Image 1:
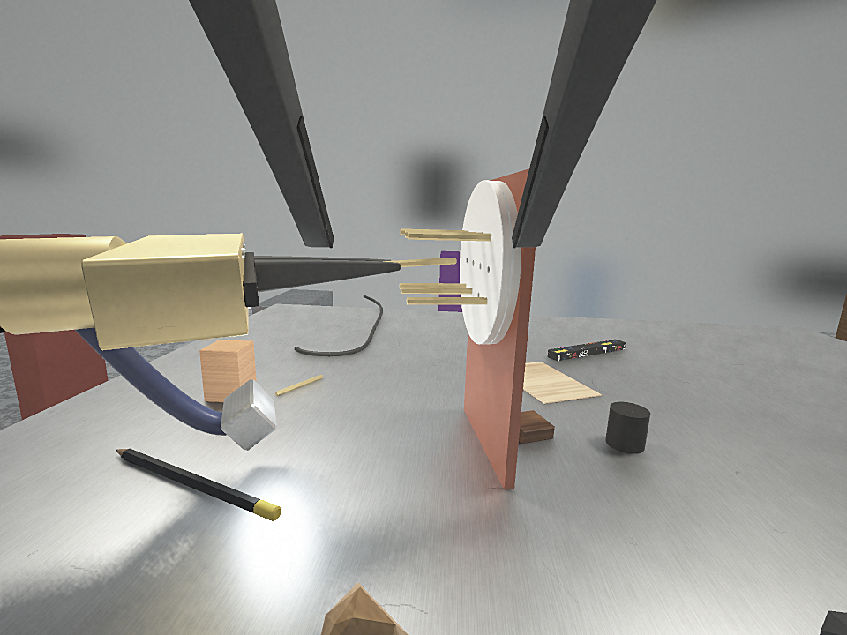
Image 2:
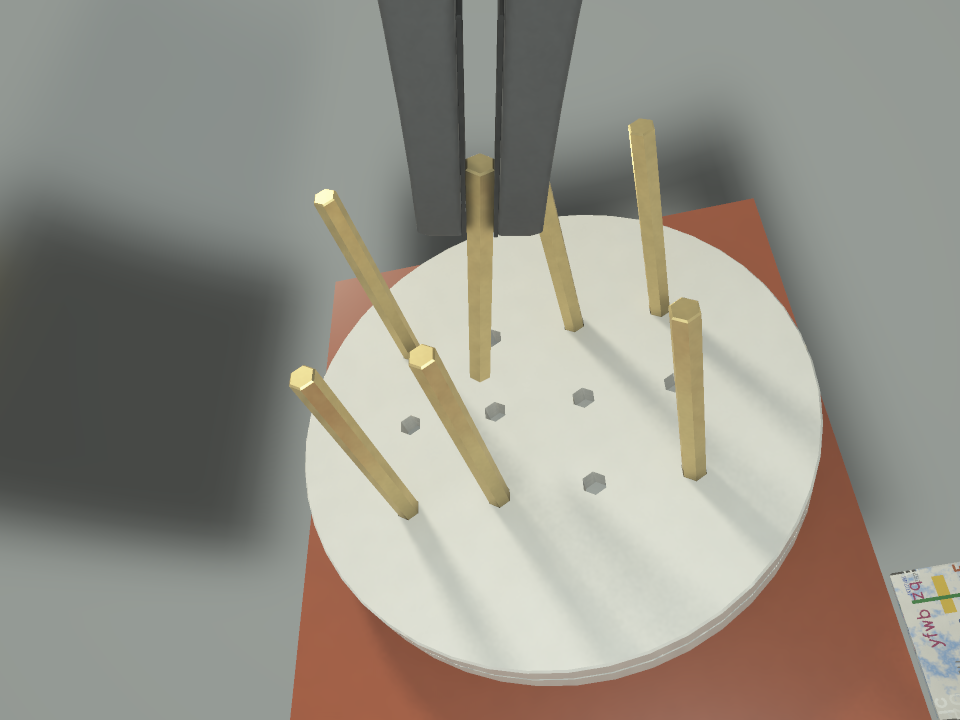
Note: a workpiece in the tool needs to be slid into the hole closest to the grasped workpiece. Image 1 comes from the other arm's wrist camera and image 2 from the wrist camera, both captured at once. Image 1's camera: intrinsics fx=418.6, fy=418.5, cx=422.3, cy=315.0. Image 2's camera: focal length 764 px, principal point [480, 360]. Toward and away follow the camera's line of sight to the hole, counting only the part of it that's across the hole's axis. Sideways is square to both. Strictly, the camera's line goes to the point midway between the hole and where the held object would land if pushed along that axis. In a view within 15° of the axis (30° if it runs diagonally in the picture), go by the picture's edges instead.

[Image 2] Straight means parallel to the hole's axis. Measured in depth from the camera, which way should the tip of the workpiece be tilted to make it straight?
Toward the camera

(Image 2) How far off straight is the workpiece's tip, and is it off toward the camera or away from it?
7°, away from the camera

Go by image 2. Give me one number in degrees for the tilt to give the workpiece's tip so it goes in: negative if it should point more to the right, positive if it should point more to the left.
-13°

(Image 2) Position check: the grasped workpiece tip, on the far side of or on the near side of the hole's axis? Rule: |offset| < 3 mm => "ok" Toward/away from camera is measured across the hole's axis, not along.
ok

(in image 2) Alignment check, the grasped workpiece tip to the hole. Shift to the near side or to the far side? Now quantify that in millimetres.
Near side, 2 mm

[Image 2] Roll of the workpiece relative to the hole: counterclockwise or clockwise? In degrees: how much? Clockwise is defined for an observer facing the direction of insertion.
Clockwise, 2°
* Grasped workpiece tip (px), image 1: [455, 260]
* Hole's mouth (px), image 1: [473, 263]
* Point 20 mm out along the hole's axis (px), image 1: [445, 262]
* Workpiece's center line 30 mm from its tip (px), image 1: [415, 262]
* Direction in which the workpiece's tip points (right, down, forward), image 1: [0.93, -0.10, 0.36]
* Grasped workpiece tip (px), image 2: [480, 373]
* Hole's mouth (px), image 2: [495, 411]
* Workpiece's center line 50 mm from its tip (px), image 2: [480, 195]
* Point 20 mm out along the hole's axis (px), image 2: [471, 360]
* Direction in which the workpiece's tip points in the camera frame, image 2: [0.00, 0.54, 0.84]
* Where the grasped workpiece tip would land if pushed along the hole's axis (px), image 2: [494, 405]
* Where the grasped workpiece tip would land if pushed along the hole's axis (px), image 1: [473, 260]

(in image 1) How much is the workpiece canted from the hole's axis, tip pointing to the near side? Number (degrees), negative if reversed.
-14

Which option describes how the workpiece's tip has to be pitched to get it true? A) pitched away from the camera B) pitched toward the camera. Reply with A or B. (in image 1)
B
